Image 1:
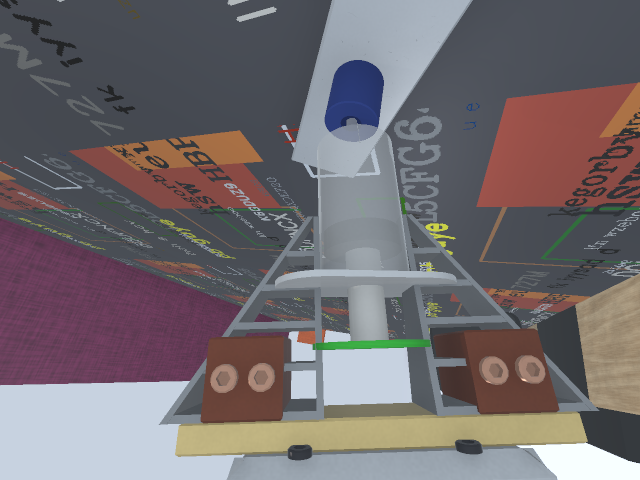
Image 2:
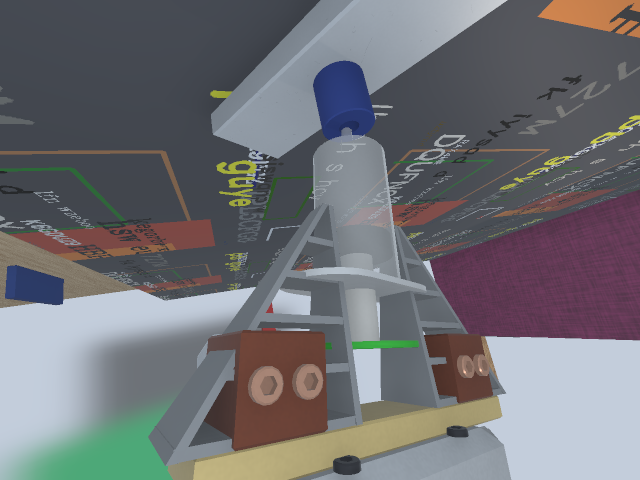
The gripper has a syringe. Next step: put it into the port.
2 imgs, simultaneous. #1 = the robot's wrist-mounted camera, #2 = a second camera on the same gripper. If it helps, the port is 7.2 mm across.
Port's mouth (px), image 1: [351, 123]
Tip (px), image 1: [351, 121]
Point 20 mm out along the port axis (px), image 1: [342, 172]
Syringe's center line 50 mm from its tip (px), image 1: [363, 264]
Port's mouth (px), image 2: [349, 127]
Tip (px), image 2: [346, 131]
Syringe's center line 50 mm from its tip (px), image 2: [356, 268]
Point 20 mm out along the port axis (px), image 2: [361, 179]
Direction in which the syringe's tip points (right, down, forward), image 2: [-0.03, -0.93, 0.36]
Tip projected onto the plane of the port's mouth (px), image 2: [346, 129]
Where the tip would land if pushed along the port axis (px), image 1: [351, 120]

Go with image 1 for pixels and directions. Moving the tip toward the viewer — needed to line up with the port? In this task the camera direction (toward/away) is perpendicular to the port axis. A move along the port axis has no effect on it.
No

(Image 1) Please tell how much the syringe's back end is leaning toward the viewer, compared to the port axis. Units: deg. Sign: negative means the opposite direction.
0
